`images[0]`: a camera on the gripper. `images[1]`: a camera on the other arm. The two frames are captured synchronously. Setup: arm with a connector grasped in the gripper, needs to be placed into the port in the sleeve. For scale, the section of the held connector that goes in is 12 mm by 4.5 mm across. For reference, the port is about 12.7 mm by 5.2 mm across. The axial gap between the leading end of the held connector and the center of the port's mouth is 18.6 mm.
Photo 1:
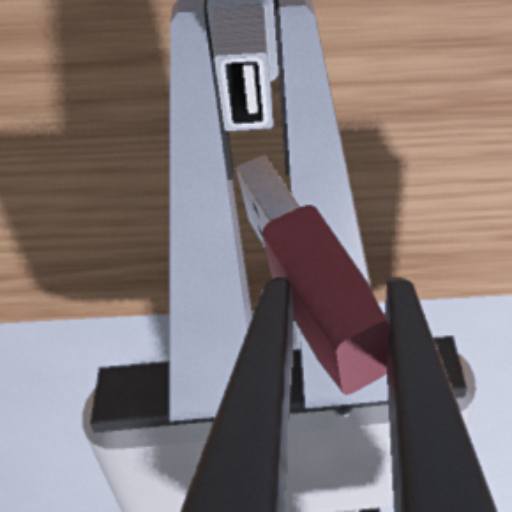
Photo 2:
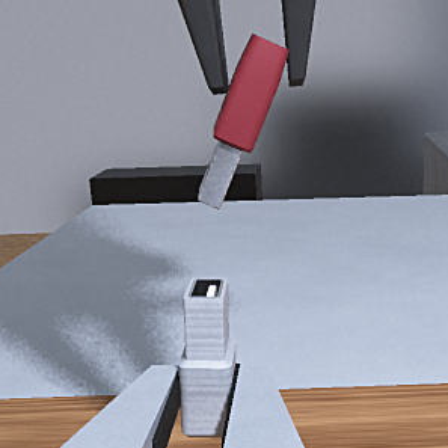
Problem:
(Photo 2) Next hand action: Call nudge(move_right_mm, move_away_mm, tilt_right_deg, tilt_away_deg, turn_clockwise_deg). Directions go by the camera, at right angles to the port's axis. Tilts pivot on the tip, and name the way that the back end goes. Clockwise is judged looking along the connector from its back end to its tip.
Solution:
nudge(-1.0, 2.3, -23, 2, 5)
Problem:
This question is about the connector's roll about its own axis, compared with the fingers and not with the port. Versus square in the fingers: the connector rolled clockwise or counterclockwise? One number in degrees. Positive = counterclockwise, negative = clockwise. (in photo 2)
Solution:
5
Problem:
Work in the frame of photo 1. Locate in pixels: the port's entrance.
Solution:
[245, 93]
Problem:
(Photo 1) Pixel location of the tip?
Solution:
[256, 187]
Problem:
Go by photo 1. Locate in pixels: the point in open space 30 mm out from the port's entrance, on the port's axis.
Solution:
[247, 240]
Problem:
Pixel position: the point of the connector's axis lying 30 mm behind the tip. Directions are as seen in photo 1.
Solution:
[359, 351]
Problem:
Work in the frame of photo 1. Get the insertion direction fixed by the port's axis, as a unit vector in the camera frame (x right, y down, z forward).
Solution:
[-0.10, -0.69, 0.71]
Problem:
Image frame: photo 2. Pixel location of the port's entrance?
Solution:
[206, 288]
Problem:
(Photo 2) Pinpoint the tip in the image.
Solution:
[209, 199]
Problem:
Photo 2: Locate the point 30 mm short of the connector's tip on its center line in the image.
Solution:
[267, 48]
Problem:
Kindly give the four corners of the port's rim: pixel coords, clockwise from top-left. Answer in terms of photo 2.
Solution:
[197, 279], [221, 280], [216, 297], [190, 296]
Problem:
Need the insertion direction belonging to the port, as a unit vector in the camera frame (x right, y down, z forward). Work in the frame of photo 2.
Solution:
[0.00, 0.93, 0.36]
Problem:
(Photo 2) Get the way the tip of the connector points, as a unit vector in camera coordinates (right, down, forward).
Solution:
[-0.39, 0.86, 0.33]
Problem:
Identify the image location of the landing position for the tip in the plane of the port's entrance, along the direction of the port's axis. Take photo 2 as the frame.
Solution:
[211, 291]
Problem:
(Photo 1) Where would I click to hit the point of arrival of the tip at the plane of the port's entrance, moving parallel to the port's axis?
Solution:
[253, 103]
